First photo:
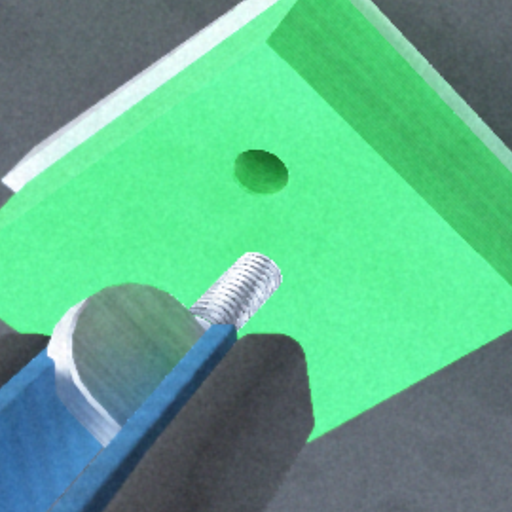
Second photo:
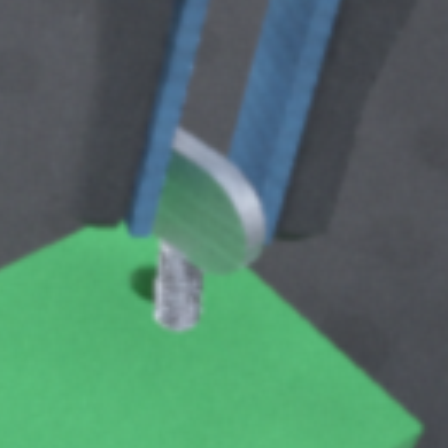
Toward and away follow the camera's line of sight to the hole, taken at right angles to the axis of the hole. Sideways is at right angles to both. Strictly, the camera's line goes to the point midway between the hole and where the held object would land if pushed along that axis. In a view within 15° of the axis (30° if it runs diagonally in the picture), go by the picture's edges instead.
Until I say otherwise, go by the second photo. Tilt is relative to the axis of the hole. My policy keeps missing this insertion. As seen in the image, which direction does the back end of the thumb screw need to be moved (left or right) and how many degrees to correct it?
Right, 11 degrees
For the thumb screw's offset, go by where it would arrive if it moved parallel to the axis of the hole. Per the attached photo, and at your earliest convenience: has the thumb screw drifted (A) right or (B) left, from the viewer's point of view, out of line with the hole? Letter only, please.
A
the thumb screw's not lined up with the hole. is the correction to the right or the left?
to the left
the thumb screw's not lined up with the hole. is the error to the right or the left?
to the right
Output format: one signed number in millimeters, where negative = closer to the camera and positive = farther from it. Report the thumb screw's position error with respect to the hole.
-8.2
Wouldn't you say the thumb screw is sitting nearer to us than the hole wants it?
Yes
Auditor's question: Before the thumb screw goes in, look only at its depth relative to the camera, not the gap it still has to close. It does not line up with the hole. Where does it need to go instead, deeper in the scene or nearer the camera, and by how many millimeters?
Deeper in the scene, 8.2 mm
